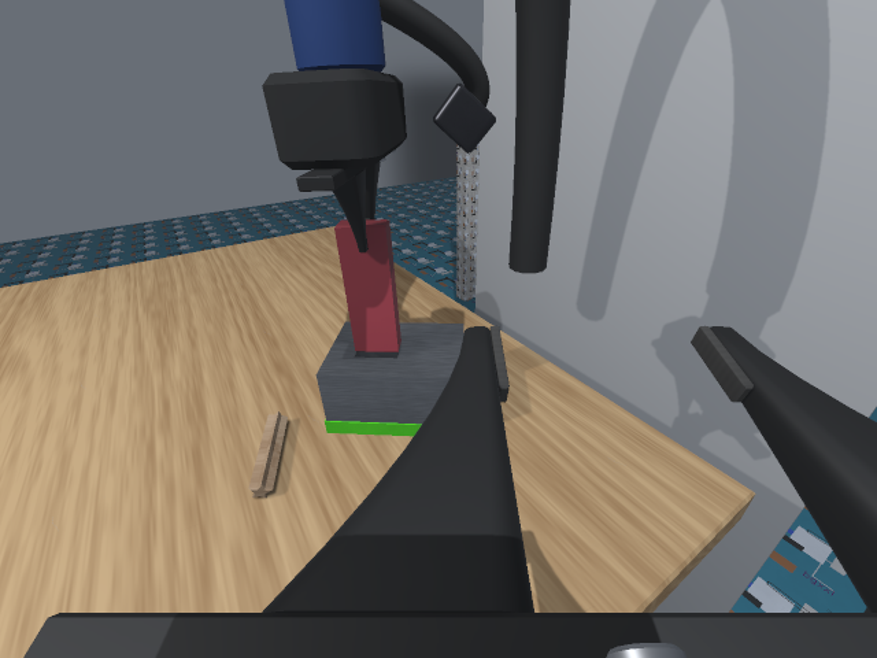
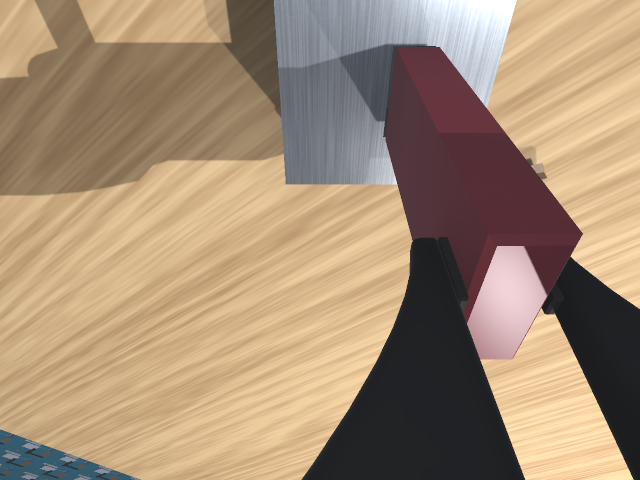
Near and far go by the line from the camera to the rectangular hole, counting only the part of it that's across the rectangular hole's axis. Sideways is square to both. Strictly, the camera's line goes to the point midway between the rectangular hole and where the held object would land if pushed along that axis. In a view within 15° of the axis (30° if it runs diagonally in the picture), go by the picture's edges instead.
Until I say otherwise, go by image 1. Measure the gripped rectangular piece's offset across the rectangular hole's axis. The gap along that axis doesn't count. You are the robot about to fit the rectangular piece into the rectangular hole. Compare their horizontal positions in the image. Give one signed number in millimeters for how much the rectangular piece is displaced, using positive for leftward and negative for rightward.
-1.3 mm
